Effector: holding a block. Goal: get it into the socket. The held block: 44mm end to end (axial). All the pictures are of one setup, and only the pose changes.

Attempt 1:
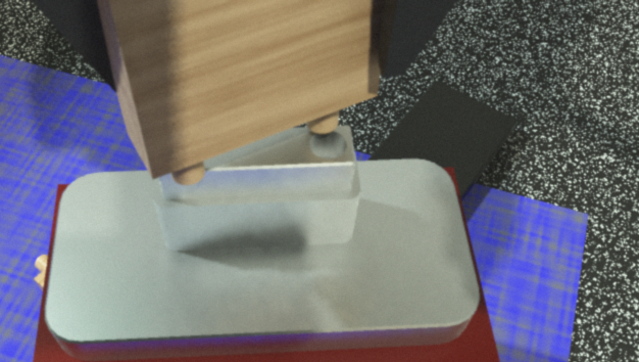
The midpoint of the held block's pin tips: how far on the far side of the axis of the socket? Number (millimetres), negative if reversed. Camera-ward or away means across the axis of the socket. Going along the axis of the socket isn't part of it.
-2.2

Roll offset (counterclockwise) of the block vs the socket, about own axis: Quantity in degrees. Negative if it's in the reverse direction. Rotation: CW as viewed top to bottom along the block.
24

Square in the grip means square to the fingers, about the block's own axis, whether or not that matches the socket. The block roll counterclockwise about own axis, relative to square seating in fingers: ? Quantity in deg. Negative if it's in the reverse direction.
24

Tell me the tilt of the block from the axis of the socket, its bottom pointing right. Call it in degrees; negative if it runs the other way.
1

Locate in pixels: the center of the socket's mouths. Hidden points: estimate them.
[255, 147]

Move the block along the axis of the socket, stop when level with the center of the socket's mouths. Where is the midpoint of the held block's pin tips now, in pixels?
[257, 156]

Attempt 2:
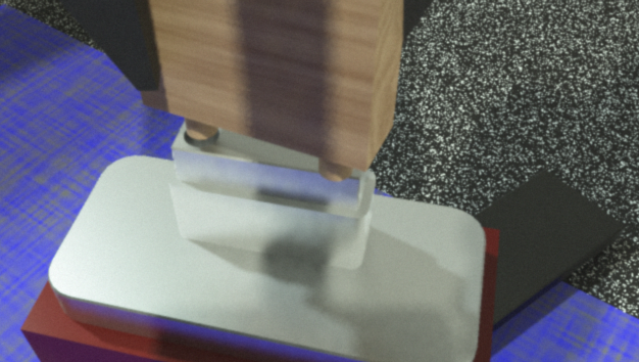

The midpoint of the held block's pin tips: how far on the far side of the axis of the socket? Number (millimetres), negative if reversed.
-4.1

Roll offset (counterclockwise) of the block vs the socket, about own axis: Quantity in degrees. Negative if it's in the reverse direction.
-12

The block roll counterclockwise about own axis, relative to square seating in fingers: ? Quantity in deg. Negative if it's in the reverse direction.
-29

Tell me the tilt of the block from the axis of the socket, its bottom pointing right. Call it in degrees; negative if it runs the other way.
1

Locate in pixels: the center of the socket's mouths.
[269, 145]

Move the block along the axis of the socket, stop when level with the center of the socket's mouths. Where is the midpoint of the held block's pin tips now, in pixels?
[267, 159]

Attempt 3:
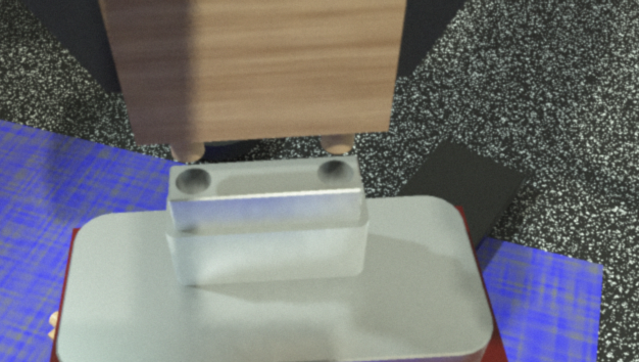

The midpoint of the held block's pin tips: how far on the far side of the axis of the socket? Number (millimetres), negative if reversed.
0.0

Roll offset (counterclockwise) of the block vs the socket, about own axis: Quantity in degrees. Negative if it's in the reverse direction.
0

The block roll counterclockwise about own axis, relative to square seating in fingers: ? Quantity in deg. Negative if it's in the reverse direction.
0

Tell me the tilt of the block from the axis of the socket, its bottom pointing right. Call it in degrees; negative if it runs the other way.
0

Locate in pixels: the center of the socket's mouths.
[264, 177]

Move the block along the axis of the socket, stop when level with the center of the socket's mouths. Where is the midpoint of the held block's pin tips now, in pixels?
[264, 177]
